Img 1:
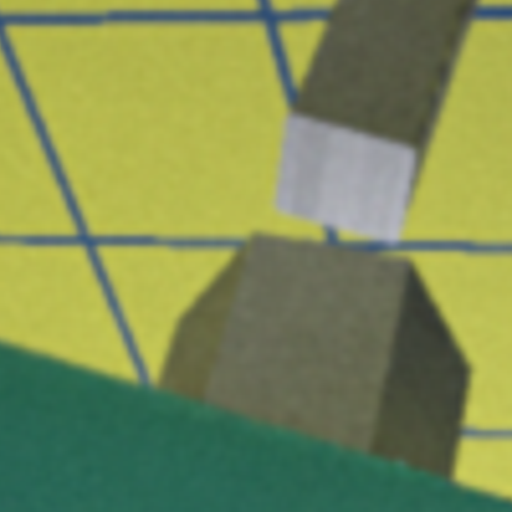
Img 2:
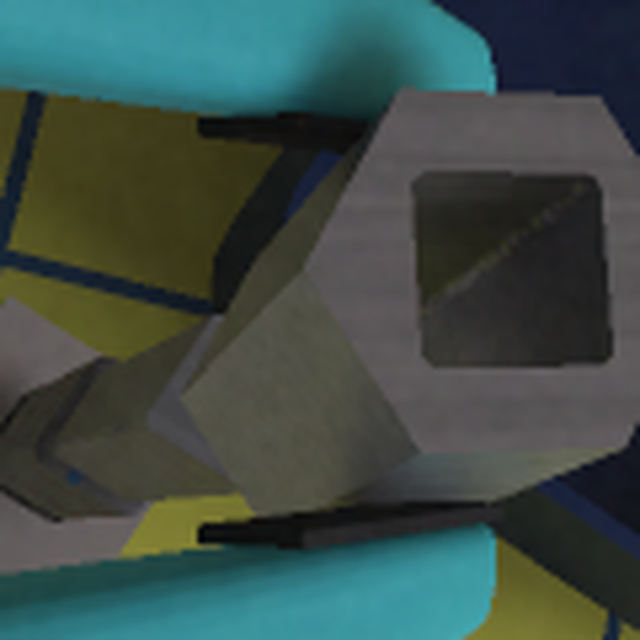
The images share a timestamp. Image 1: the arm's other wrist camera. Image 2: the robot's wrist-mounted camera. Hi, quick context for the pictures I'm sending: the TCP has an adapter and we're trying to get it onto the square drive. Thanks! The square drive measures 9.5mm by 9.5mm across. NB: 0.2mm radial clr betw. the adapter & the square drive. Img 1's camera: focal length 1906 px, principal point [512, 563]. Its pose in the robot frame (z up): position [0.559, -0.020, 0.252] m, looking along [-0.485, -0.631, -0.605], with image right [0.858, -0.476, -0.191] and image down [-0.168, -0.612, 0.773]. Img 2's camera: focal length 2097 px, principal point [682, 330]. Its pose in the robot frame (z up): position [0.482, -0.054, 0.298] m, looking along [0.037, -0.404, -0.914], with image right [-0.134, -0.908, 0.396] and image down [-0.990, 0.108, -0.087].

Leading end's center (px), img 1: [326, 341]
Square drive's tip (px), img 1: [343, 180]
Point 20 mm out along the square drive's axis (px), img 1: [269, 378]
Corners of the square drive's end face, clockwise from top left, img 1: [286, 112], [417, 149], [397, 245], [274, 210]
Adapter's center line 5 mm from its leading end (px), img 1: [313, 390]
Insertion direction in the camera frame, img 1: [0.19, -0.77, 0.61]
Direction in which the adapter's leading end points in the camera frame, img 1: [0.10, -0.75, 0.66]
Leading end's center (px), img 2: [339, 395]
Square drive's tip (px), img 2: [236, 403]
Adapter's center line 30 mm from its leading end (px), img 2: [466, 302]
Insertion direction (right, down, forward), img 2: [-0.40, 0.09, 0.91]
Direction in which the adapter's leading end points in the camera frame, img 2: [-0.37, 0.19, 0.91]
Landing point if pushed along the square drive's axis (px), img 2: [297, 405]
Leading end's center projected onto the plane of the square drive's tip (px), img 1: [367, 226]
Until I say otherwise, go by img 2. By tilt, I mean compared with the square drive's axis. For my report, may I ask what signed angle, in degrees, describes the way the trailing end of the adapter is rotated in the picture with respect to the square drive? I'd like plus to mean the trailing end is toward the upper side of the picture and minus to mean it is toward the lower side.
+6°
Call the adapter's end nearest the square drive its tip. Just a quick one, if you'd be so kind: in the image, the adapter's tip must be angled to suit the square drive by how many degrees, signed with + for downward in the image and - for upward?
-6°
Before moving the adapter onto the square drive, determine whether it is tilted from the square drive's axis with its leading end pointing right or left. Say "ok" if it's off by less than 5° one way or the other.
ok
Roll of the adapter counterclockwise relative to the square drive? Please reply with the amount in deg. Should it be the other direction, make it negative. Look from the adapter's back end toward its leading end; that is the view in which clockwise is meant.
34
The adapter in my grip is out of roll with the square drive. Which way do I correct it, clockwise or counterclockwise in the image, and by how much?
Clockwise, by 34°.
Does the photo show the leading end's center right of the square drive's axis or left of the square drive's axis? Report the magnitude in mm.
Right, 4.3 mm
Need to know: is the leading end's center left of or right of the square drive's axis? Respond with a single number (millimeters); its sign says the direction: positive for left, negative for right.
-4.3
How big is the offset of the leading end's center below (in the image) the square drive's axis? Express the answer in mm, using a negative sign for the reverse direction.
0.0
